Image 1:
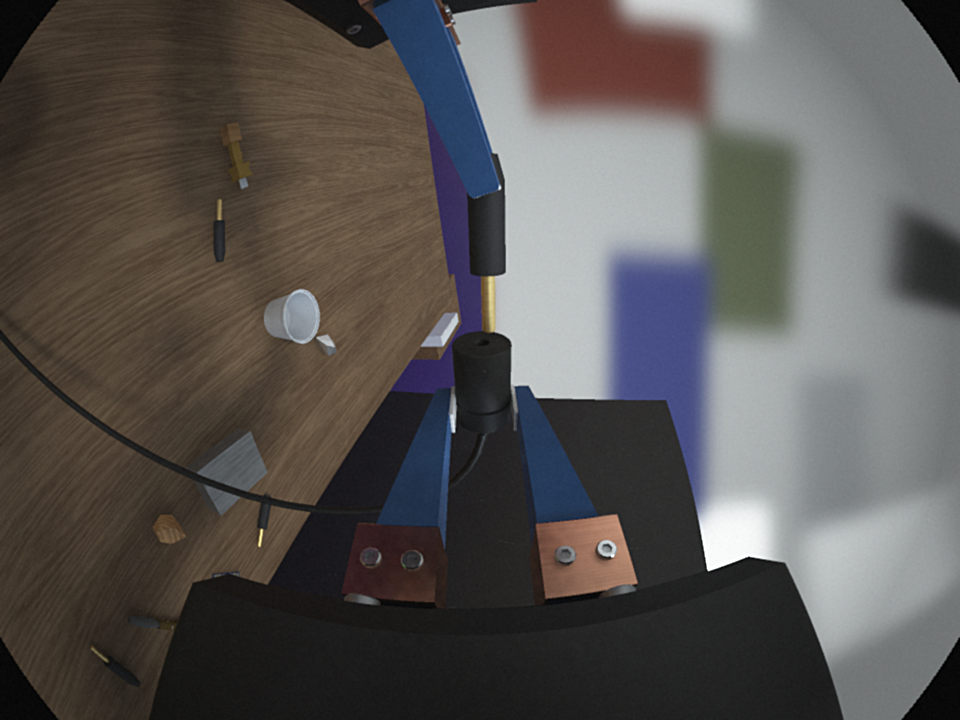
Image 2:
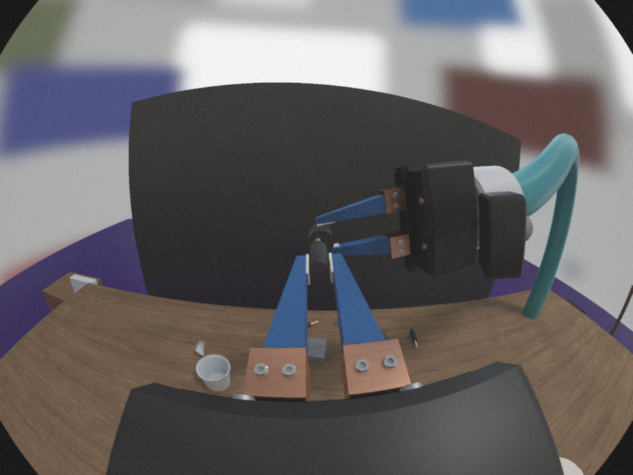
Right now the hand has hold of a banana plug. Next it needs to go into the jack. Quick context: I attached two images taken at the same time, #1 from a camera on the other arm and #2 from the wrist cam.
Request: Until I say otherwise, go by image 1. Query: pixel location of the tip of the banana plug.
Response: (488, 331)

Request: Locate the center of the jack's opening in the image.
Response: (481, 342)

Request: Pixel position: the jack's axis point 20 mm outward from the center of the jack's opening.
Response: (479, 276)

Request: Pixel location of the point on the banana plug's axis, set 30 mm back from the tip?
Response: (486, 229)

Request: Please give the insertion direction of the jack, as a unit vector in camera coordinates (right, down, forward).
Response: [0.03, 0.88, 0.48]

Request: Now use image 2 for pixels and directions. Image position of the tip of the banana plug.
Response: (317, 241)

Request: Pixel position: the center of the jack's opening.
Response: (321, 242)

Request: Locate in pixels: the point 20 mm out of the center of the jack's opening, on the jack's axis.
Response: (322, 251)

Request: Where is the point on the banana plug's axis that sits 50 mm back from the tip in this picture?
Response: (319, 268)

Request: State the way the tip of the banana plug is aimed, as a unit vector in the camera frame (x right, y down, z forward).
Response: [-0.01, -0.23, 0.97]

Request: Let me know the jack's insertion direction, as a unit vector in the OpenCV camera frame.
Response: [-0.01, -0.23, 0.97]

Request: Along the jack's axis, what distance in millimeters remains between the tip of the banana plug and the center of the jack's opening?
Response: 3 mm

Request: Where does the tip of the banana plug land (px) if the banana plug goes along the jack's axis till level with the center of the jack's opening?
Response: (317, 240)

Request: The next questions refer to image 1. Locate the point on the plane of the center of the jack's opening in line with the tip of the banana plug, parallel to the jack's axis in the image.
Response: (489, 339)

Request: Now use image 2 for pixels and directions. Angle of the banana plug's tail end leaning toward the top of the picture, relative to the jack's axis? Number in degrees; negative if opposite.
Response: 0

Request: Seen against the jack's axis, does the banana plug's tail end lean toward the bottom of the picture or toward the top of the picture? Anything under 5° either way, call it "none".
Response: none

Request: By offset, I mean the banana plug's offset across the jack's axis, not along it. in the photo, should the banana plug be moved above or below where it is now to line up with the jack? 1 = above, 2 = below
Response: 2
